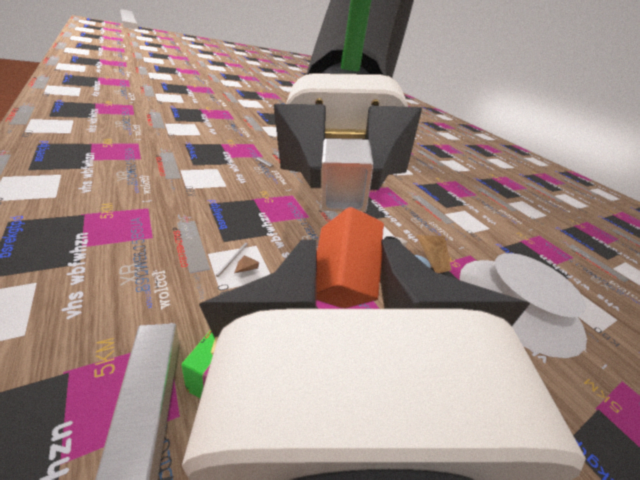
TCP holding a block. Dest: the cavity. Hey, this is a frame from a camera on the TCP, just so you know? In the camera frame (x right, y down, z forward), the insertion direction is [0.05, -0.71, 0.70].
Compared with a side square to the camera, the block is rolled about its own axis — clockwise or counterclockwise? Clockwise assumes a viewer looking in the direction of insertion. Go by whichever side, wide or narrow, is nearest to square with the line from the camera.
clockwise

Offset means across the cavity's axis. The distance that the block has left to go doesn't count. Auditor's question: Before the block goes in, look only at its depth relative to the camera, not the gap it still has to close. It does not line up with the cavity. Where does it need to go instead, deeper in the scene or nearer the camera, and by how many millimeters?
Nearer the camera, 1.1 mm

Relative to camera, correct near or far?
Near

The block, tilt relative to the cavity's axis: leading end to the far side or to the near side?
near side

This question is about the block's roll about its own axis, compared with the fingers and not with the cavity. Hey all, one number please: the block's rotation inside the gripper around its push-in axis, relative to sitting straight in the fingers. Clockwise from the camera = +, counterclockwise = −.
29.1°

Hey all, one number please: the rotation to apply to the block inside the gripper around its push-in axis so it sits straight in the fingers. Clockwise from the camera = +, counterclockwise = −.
-29.1°

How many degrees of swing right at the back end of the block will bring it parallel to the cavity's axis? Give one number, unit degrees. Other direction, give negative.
8.2

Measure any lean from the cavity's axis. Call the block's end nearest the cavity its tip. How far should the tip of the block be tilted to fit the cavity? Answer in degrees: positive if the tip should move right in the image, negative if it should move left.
-8.2°

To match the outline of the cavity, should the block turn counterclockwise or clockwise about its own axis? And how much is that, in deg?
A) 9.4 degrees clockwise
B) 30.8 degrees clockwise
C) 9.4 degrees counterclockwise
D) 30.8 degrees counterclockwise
D

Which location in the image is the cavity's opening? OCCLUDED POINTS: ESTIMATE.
(345, 188)

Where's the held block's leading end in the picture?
(351, 226)

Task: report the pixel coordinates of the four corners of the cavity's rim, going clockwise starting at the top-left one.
(326, 165), (368, 167), (362, 209), (325, 208)

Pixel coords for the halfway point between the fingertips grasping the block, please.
(347, 250)

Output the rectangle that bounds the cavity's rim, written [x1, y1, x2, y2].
[325, 165, 368, 209]

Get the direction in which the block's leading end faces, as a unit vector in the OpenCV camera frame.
[0.16, -0.87, 0.46]

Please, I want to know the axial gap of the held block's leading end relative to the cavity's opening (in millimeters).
27.5 mm

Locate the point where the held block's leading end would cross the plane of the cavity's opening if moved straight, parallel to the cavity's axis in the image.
(350, 190)

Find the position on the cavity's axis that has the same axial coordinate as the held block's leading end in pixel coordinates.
(346, 224)
